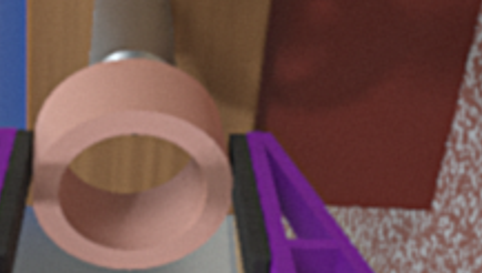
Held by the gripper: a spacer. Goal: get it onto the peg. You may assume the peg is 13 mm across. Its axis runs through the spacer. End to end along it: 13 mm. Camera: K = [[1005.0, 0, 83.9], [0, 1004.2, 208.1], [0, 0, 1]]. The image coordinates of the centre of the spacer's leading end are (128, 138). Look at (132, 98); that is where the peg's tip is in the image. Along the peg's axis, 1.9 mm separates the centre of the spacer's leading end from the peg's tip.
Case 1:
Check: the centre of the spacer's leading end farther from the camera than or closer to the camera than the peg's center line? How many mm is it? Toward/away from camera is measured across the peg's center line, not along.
farther, 5 mm
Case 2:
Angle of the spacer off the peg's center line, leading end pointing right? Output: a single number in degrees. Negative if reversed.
-2
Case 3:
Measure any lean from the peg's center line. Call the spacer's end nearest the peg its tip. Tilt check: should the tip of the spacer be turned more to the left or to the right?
right
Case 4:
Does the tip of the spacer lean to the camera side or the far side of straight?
It leans to the camera side, by 8°.
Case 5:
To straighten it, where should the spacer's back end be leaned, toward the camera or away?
It should be leaned toward the camera.
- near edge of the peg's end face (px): (132, 66)
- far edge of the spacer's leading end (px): (128, 210)
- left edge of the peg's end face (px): (98, 98)
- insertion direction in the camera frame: [0.04, -0.52, 0.85]
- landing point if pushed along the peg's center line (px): (128, 132)
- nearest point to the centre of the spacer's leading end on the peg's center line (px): (133, 104)
